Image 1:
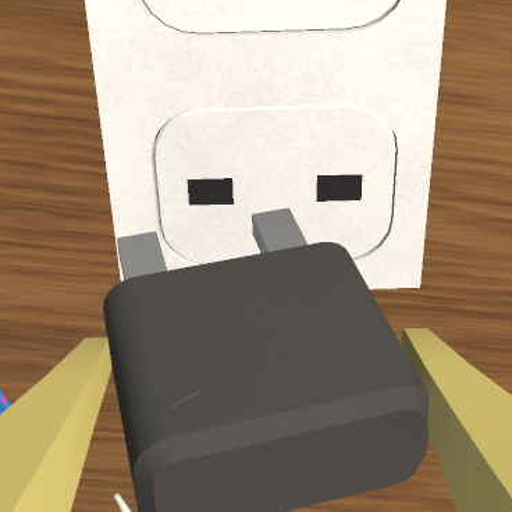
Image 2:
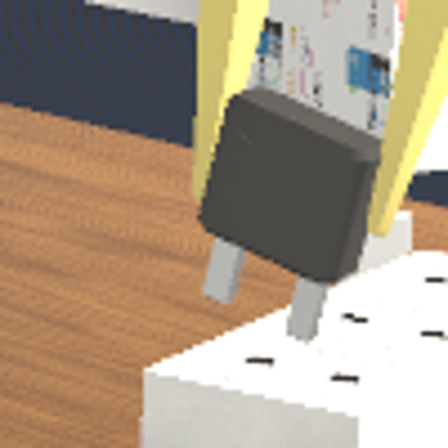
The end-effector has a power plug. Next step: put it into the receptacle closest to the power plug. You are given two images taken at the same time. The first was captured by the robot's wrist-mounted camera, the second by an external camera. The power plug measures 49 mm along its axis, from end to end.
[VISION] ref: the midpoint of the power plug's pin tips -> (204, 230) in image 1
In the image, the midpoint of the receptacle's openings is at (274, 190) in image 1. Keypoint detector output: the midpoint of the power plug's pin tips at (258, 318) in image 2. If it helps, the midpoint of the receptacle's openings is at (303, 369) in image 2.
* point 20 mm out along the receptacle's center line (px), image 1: (280, 264)
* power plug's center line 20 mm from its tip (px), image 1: (234, 312)
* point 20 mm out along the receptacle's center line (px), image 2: (307, 283)
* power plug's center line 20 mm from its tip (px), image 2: (279, 237)
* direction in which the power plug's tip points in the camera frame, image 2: [-0.30, 0.83, 0.47]
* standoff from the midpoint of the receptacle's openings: 10 mm
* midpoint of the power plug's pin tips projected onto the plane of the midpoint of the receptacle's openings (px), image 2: (256, 360)
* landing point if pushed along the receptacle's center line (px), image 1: (206, 195)
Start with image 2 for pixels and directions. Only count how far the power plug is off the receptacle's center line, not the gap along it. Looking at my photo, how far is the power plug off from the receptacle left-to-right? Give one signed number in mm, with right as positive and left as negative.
-11 mm
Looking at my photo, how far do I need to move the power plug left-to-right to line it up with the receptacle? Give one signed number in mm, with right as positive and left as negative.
+11 mm
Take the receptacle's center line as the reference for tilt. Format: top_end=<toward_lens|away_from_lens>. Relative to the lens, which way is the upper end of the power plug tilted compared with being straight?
top_end=toward_lens
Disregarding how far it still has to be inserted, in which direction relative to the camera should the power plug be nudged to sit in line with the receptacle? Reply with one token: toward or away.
toward
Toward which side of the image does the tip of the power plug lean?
Left
